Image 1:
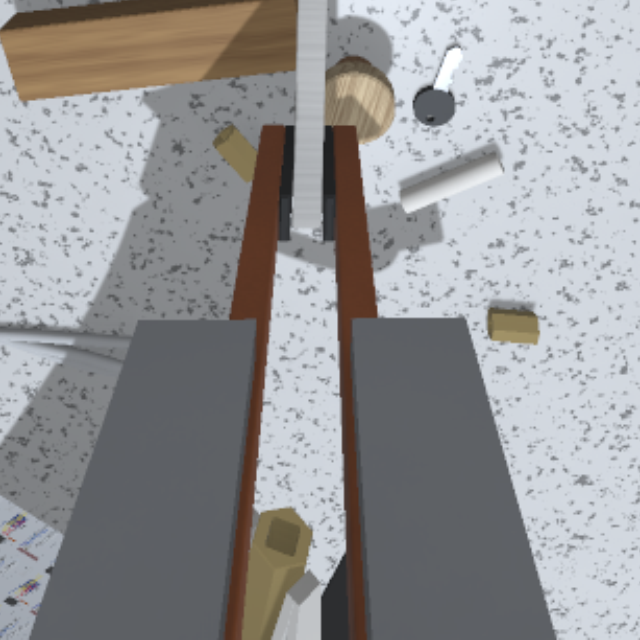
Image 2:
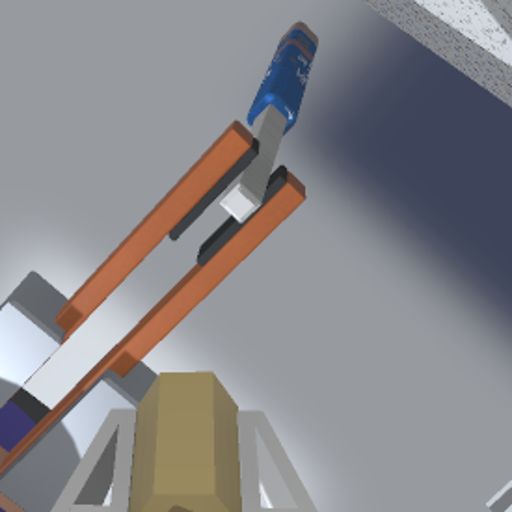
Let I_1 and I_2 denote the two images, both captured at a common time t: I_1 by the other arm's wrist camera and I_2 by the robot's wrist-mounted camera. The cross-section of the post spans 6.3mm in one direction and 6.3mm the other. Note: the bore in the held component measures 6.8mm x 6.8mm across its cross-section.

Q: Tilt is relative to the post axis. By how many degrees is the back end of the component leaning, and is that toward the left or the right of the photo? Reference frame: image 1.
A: 11°, toward the left.
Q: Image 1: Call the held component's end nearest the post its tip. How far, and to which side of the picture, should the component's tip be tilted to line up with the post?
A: 11° to the left
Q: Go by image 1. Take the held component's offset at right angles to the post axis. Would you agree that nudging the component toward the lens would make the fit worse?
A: Yes
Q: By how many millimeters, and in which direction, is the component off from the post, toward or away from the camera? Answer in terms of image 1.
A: 1 mm toward the camera
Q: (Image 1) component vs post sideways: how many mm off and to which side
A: 3 mm, left
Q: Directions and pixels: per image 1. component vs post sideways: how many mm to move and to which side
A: 3 mm, right
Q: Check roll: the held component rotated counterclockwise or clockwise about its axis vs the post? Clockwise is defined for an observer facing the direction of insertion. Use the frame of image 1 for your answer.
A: Counterclockwise
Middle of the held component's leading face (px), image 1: [283, 536]
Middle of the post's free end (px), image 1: [306, 223]
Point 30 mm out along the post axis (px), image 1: [303, 358]
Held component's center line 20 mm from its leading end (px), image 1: [264, 619]
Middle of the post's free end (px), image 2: [239, 205]
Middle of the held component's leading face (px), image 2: [187, 405]
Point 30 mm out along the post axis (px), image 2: [216, 268]
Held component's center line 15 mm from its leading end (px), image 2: [186, 480]
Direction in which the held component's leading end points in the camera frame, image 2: [0.01, -0.63, 0.78]
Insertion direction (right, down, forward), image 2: [0.18, -0.54, 0.82]
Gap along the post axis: 69 mm
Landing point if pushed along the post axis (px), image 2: [249, 218]
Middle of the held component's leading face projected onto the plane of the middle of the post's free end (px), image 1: [291, 225]
